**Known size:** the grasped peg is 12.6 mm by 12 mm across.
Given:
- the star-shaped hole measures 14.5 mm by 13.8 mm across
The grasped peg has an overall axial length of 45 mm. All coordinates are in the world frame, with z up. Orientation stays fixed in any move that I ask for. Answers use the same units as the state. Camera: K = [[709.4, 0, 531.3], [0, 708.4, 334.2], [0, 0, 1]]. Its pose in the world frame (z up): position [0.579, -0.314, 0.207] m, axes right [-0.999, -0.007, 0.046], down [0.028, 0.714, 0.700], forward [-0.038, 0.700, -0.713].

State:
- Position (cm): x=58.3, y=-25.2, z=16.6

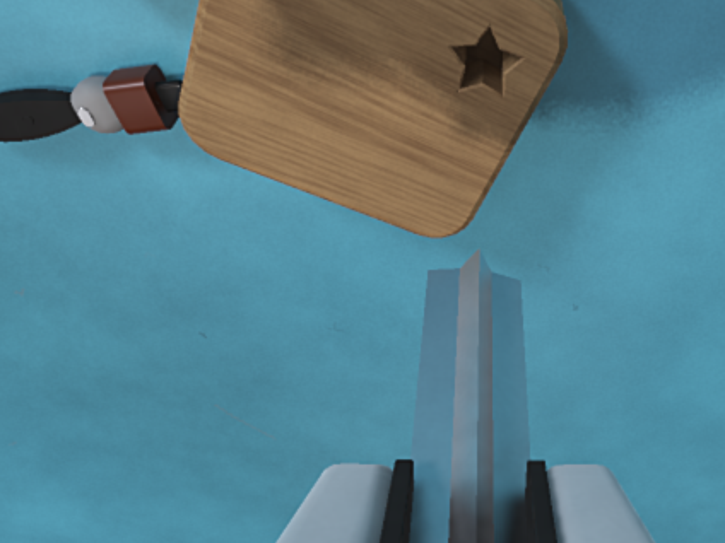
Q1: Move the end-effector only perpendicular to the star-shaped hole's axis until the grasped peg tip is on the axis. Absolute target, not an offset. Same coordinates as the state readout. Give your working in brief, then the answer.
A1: Now at x=58.3, y=-25.2, z=16.6
Move by x=-0.2, y=-0.1, z=0.0
x: 58.3 - 0.2 = 58.1
y: -25.2 - 0.1 = -25.3
z: 16.6 + 0.0 = 16.6
Answer: x=58.1, y=-25.3, z=16.6
